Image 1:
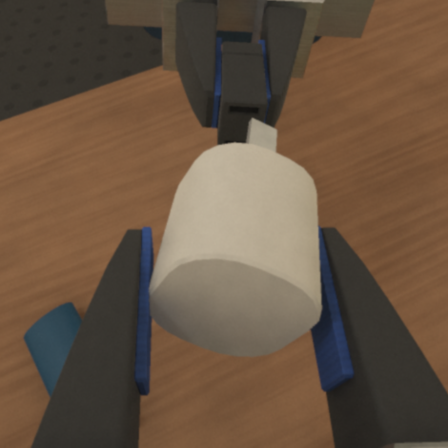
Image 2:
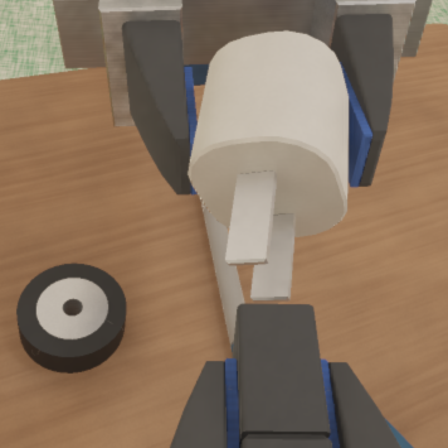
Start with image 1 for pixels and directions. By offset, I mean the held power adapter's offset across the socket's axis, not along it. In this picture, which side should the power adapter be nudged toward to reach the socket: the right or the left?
It should be nudged toward the left.
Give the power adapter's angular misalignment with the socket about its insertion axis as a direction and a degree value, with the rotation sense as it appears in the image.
clockwise 21.1 deg
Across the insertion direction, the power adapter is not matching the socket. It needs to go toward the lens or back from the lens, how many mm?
Back from the lens, 2.8 mm.
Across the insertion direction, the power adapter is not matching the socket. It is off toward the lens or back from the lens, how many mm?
Toward the lens, 2.8 mm.
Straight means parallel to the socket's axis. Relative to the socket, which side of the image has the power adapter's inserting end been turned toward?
Right
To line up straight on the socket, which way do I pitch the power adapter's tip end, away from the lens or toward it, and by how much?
Toward the lens, 8.4°
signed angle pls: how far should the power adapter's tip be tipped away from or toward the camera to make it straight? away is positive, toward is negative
-8.4°
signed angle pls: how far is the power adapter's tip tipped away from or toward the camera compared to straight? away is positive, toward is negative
+8.4°
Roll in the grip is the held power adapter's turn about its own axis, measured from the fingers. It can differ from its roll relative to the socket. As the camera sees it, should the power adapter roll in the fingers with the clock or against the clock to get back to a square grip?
against the clock
